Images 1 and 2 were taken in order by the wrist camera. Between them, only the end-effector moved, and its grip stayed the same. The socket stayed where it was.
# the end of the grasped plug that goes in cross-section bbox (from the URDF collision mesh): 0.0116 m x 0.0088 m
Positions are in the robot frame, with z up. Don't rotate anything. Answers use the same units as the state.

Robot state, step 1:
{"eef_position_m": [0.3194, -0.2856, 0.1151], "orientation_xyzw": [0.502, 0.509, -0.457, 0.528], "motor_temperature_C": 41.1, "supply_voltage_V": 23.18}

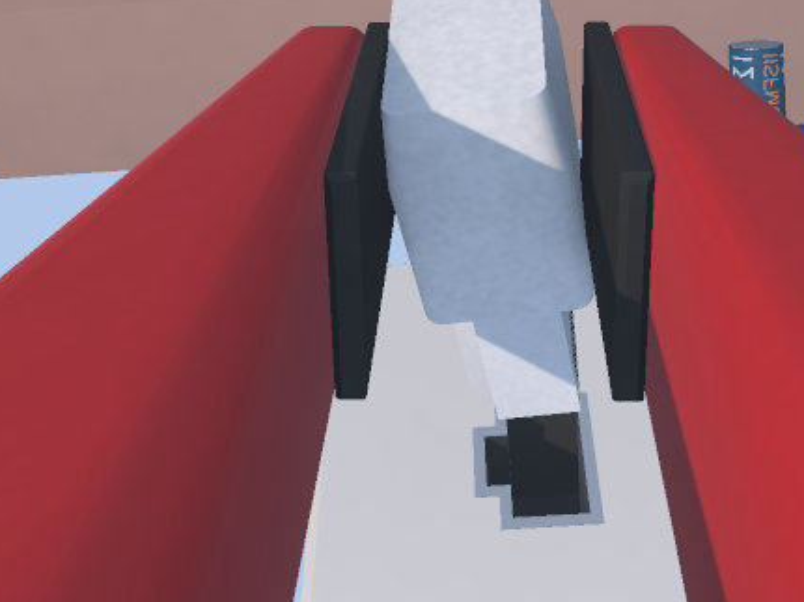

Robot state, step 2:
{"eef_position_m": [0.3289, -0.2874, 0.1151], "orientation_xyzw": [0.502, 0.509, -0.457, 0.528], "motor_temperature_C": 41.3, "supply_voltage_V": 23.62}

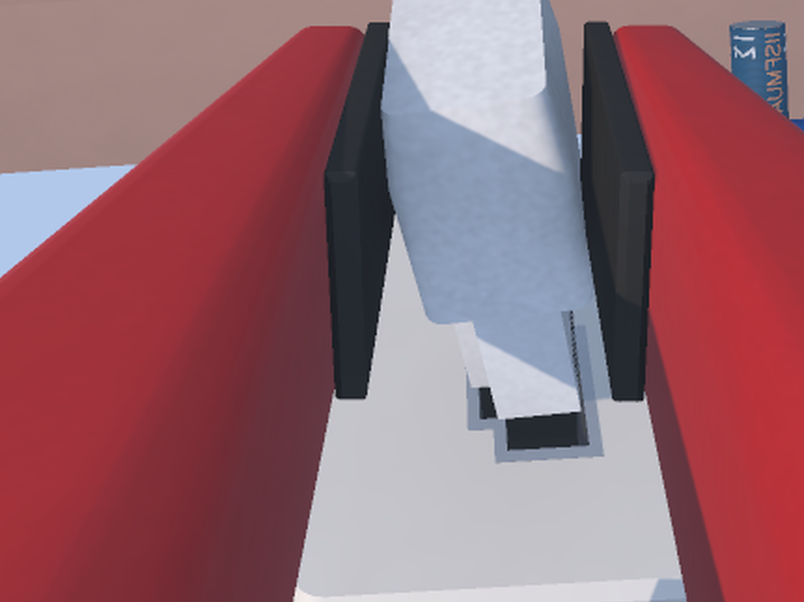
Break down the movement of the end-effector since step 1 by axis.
[0.0095, -0.0018, 0.0000]

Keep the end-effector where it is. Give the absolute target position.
[0.3289, -0.2874, 0.1151]
